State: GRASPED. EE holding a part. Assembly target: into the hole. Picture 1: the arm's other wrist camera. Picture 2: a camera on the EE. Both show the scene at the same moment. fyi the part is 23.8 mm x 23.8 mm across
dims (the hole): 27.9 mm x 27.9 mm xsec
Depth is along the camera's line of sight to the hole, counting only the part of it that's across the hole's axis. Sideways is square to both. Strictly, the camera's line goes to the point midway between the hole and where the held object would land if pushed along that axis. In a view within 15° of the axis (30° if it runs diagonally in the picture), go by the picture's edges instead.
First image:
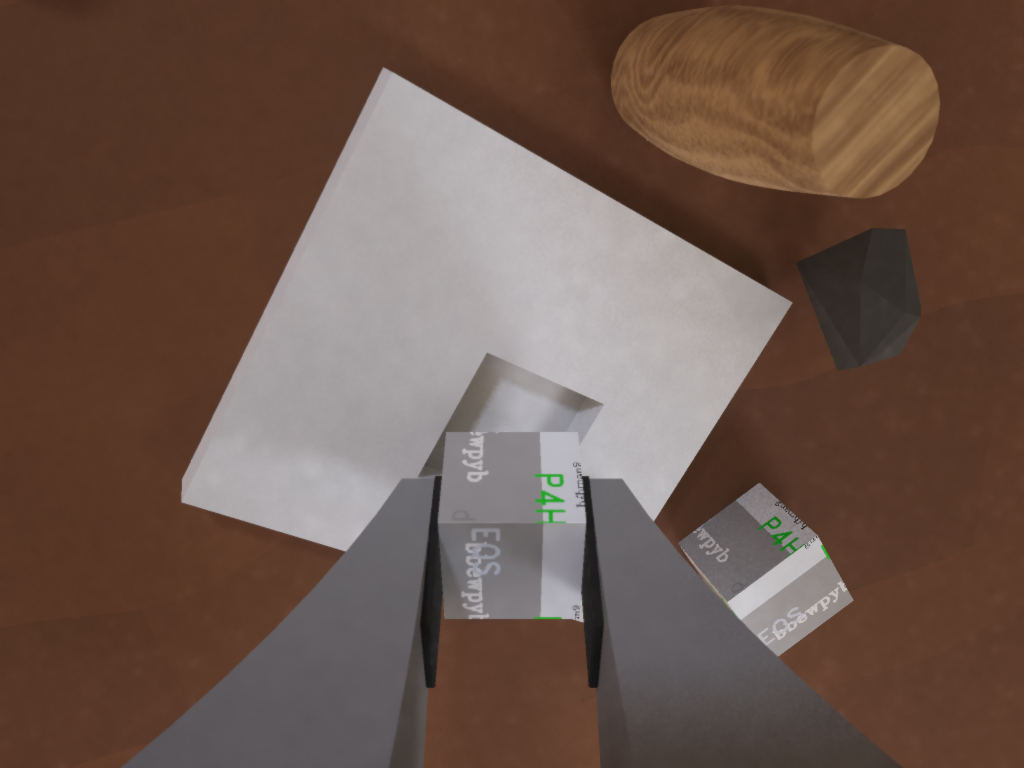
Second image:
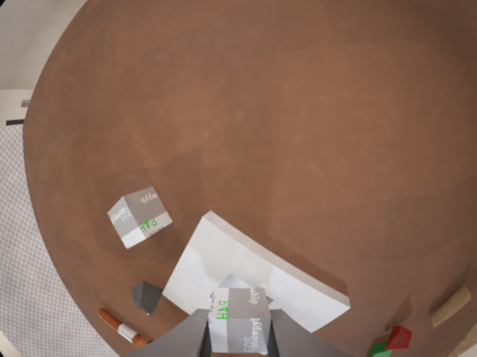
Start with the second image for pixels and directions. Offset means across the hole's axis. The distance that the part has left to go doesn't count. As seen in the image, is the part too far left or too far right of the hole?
Too far right
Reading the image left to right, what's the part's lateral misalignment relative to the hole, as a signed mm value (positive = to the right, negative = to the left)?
+1.5 mm
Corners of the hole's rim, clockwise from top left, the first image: (486, 352), (604, 404), (535, 518), (417, 477)
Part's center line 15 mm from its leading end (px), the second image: (239, 325)
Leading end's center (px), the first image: (511, 480)
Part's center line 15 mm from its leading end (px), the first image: (511, 539)
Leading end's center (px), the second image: (239, 306)
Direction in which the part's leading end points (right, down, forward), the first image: [0.00, -0.60, 0.80]
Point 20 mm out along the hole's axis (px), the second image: (226, 326)
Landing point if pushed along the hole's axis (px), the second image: (244, 295)
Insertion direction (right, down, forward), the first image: [-0.30, -0.39, 0.87]
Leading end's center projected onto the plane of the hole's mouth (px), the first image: (499, 460)
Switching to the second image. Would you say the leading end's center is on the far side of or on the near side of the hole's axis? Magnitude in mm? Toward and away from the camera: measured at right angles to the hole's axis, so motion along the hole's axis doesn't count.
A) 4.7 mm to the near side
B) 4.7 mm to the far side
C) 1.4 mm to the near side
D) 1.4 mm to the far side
A
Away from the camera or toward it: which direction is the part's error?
Toward the camera.
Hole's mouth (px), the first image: (512, 440)
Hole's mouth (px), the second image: (239, 299)
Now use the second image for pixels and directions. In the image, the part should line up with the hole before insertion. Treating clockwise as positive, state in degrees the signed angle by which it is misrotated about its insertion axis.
-32.3°
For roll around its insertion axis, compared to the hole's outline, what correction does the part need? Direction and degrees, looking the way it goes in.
Clockwise 32.3°
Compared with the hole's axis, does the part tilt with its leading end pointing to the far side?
Yes
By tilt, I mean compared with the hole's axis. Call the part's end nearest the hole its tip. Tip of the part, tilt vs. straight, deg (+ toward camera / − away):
-16.4°
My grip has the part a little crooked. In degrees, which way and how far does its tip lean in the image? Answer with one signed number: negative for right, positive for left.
13.5°
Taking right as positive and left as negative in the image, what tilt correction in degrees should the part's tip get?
13.5°
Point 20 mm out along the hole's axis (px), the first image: (546, 491)
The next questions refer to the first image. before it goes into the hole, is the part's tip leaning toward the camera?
yes
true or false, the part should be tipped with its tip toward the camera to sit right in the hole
false
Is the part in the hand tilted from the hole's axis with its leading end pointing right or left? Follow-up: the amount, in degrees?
21.0° right
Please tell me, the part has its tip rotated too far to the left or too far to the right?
Too far to the right.
